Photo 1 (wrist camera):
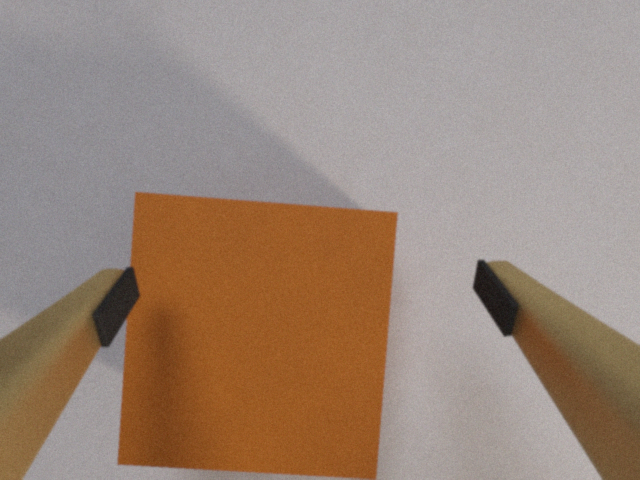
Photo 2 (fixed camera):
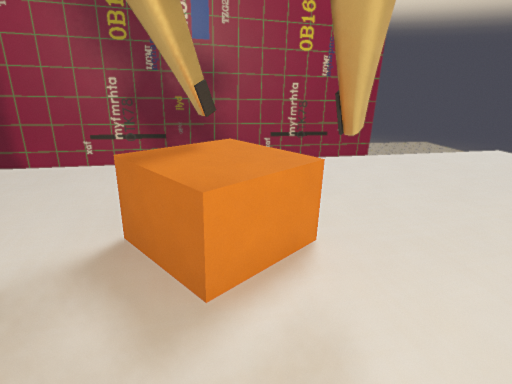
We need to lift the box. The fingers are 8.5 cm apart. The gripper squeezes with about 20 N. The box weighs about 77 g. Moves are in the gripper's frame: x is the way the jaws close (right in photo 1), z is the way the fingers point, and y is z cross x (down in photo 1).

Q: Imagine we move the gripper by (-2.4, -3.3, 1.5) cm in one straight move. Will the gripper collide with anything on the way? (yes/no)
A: no
